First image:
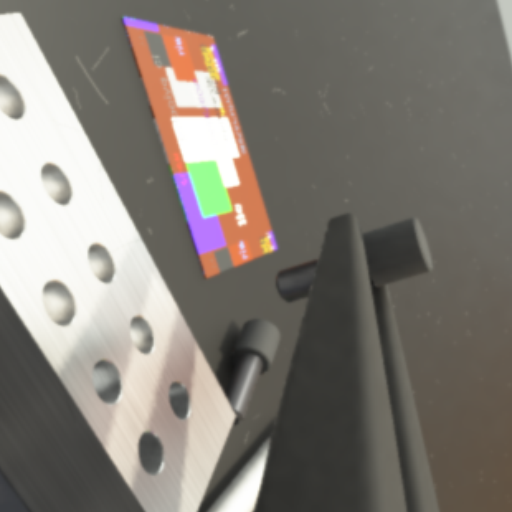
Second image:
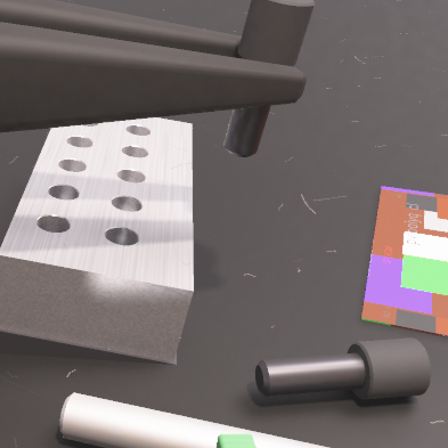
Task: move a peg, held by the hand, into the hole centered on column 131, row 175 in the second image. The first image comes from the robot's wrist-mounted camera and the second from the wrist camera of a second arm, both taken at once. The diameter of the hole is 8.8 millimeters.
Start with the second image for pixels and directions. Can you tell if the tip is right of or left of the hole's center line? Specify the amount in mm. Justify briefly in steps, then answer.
Tip at [239, 151], hole at [131, 175]
Gap along the axis ≈ 24.8 mm
Pushed straight in, it lands at [214, 234]
Its miss has a component of 95.0 px right
Scale that way ≈ 3.48 px/mm
Offset = 95.0 / 3.48 = 27.3 mm
So: Right, 27.3 mm
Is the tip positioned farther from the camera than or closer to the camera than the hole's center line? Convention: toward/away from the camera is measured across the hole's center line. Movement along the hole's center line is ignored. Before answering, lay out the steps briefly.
The second image: tip at [239, 151], hole at [131, 175]
The first image: tip at [280, 287], hole at [102, 263]
Let g be the gap along the axis, d the offset away from the second image's camera, and s the offset to the right in the second image
s ≈ 27.3 mm
In the second image it looks 10.8 mm out along the axis: 0.9 g + 0.43 d - 0.03 s = 10.8
In the first image it looks 20.4 mm across the axis (down is positive): -0.99 d - 0.15 s = 20.4
Solving: g = 24.7 mm, d = -24.7 mm
So: Closer
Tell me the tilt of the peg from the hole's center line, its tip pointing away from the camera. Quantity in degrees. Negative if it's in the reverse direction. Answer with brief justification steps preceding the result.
Tip at [239, 151]
30 mm back along its center line: [274, 31]
If it were straight, that would be at [274, 31]
The difference has a component of 0.1 px closer to the camera
At about 1.09 px/mm, that's 0.1 / 1.09 = 0.1 mm
Its tail end leans asin(0.1 / 30) = 0° that way
So: 0
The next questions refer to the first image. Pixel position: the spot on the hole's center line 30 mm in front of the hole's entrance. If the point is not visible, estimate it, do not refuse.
[228, 219]
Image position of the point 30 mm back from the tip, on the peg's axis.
[393, 253]
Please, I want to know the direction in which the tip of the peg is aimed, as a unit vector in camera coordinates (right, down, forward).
[-0.93, 0.28, 0.22]
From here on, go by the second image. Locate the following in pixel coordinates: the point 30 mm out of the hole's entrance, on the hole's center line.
[150, 79]
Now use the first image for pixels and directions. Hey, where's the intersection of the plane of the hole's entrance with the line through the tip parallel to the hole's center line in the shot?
[194, 314]
